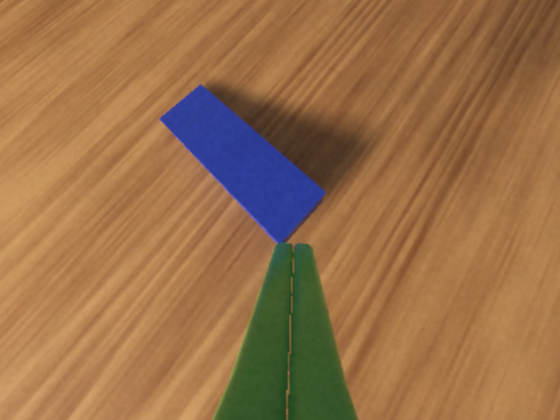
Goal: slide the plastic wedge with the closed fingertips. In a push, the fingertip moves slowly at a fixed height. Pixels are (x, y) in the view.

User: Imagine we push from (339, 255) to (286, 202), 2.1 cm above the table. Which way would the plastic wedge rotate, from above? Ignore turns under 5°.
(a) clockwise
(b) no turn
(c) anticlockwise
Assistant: b
